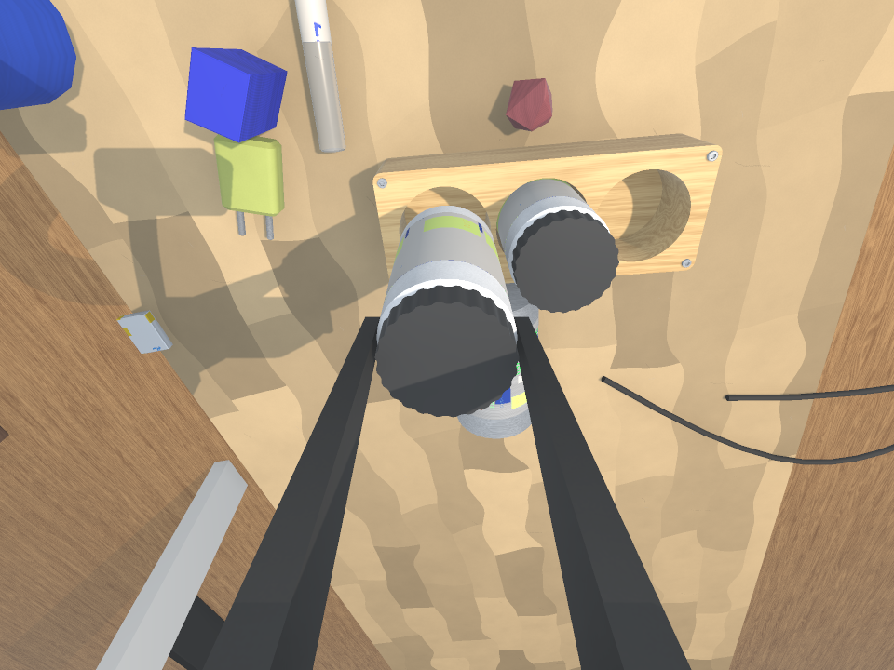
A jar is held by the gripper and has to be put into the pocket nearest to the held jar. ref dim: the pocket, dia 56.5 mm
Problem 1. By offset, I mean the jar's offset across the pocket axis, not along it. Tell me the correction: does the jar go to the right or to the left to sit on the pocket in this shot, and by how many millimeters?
To the left, 1.2 millimeters
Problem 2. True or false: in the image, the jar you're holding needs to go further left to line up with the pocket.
True
